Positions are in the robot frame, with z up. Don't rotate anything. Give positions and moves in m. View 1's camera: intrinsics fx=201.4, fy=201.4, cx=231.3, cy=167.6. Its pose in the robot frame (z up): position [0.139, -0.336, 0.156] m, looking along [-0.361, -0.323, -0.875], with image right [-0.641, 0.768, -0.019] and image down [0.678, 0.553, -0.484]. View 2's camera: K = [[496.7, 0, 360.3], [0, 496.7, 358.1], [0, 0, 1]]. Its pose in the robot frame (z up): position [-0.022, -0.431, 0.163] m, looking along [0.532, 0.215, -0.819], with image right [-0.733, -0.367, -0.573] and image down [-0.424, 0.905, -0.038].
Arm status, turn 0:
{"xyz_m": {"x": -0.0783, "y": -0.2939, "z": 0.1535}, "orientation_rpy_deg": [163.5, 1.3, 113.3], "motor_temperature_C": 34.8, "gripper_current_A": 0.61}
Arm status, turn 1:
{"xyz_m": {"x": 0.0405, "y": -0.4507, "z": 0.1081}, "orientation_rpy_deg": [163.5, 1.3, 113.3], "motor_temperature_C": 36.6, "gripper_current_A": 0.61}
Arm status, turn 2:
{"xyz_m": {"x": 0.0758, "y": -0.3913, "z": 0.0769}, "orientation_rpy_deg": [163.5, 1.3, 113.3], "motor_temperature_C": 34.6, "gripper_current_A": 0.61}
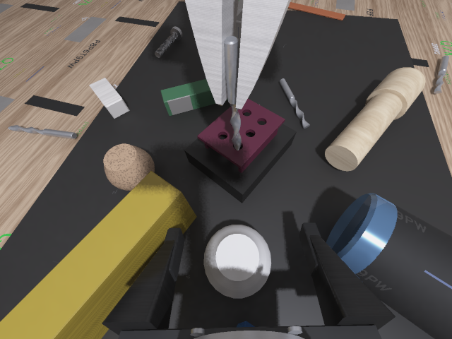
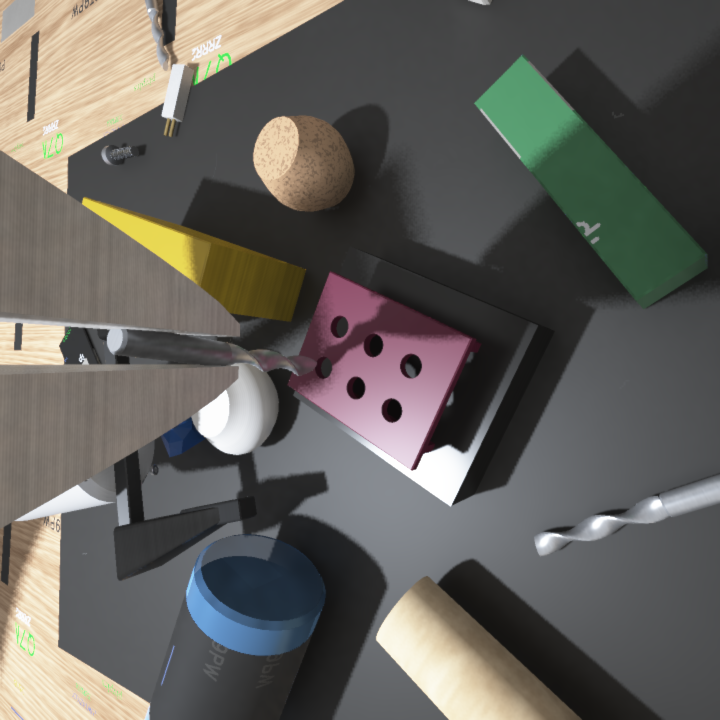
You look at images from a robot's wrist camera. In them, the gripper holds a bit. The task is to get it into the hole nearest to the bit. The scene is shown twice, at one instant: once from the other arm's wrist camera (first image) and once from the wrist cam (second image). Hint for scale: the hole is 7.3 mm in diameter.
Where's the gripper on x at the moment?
0.0758 m

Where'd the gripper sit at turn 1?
{"x": 0.0405, "y": -0.4507, "z": 0.1081}
